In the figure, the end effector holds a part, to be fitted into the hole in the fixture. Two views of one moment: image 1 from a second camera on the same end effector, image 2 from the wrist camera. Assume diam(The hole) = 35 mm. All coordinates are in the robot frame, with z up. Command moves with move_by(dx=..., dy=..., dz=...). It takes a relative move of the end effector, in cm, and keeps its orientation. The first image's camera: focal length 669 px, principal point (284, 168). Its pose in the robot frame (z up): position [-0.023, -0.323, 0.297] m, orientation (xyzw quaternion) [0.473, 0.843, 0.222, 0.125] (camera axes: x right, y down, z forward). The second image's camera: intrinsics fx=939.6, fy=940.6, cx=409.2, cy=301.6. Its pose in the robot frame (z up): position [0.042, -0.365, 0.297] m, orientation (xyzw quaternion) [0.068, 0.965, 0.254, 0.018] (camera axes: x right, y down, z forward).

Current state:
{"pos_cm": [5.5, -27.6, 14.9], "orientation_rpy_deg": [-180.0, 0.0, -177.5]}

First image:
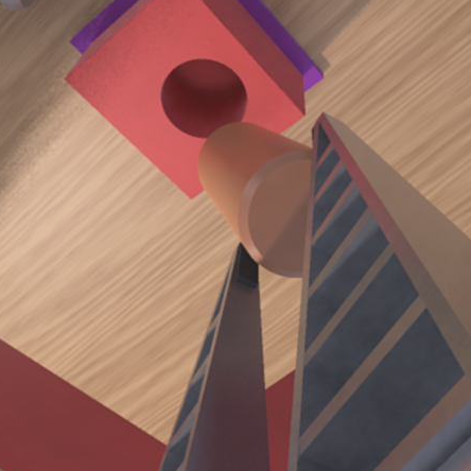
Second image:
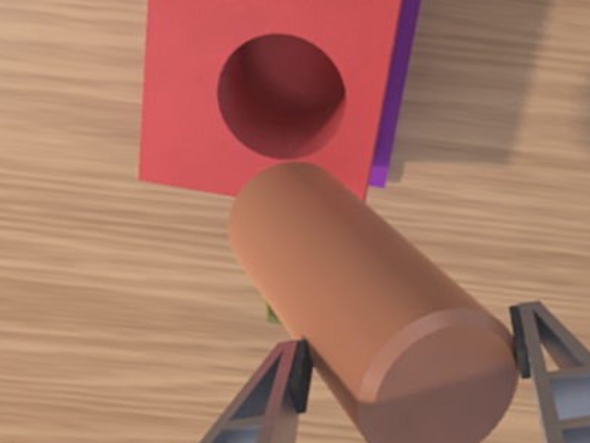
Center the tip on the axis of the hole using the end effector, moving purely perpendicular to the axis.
move_by(dx=0.3, dy=-1.8, dz=0.0)
